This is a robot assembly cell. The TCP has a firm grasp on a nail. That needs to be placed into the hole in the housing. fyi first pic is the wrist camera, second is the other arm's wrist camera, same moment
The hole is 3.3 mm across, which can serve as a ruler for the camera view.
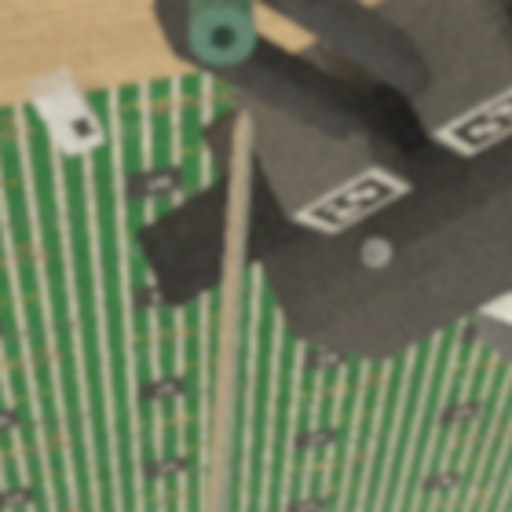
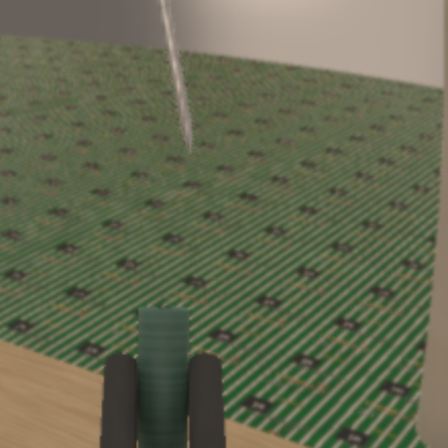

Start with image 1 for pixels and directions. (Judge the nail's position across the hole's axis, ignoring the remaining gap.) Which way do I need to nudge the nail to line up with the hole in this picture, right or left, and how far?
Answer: Left, 2 mm
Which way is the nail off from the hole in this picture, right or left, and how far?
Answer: Right, 2 mm
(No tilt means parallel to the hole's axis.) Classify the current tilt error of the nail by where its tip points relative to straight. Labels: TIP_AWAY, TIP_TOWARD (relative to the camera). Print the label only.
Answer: TIP_TOWARD
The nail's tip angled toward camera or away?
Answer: toward
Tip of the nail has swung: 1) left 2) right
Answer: 2
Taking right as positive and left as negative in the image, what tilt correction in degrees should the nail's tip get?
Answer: -5°
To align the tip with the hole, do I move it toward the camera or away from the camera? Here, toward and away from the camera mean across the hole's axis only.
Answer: Away
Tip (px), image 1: [245, 110]
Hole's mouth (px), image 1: [223, 37]
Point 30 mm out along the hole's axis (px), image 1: [229, 168]
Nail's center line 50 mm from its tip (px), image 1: [218, 487]
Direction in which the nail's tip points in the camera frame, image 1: [0.07, -0.88, 0.48]
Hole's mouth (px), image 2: [163, 307]
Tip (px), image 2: [190, 152]
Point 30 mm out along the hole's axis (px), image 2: [165, 118]
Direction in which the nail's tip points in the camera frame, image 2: [0.17, 0.94, 0.29]
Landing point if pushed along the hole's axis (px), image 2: [188, 306]
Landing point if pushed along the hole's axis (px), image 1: [238, 6]
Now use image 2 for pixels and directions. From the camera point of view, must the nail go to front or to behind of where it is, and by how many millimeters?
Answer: To front, 2 mm
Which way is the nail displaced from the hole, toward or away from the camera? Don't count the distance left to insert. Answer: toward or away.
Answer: away
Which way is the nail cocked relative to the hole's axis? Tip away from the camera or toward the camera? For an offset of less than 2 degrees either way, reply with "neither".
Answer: Away
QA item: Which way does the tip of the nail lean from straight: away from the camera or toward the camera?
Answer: The tip leans 7° away from the camera.
